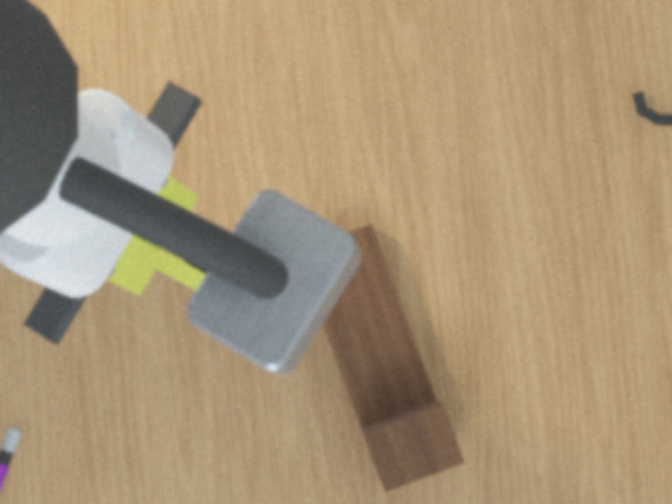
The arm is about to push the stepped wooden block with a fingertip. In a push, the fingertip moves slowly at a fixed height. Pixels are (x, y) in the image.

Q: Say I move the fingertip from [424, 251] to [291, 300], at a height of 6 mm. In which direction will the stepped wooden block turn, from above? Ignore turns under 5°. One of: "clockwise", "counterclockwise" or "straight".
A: counterclockwise
